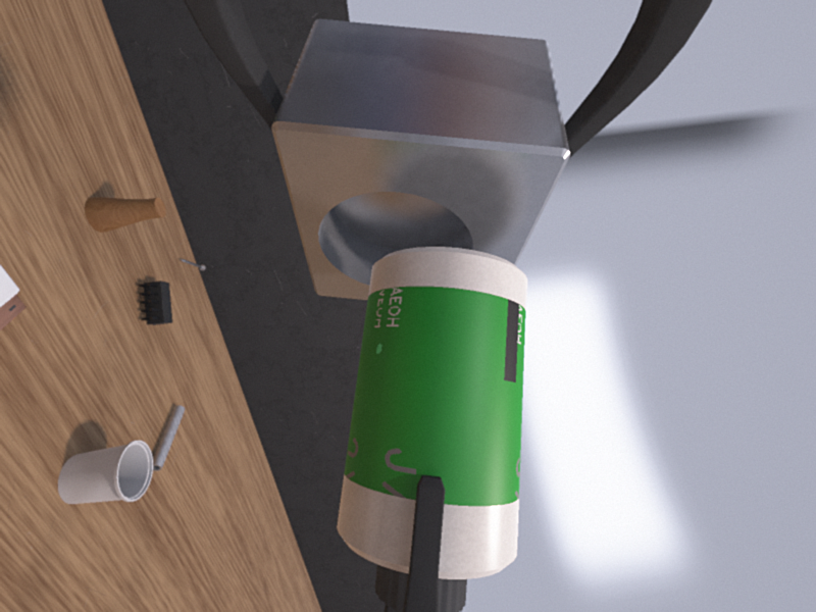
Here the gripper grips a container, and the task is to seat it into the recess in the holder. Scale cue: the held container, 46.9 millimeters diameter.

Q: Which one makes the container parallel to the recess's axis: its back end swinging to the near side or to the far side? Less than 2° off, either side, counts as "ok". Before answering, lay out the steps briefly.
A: If it were straight, the container would be seen about 55° from end-on
It's seen about 72° from end-on
Its back end leans 72 - 55 = 17° to the far side, so its leading end points to the near side
Final answer: Near side
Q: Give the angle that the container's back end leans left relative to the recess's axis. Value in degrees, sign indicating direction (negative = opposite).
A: +1
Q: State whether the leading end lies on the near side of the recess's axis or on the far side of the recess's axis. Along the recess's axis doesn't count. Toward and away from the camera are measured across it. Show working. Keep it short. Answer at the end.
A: Leading end at [448, 273], recess at [395, 249]
Gap along the axis ≈ 13.5 mm
Pushed straight in, it lands at [449, 239]
Its miss has a component of 14.1 px to the near side
Scale that way ≈ 1.9 px/mm
Offset = 14.1 / 1.9 = 7.4 mm
Final answer: Near side
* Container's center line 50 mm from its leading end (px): [433, 443]
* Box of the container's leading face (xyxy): [379, 247, 519, 292]
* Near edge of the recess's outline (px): [394, 192]
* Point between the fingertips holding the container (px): [423, 458]
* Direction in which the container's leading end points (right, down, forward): [0.11, -0.97, 0.23]
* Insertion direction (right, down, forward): [0.09, -0.85, 0.52]
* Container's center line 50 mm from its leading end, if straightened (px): [442, 440]
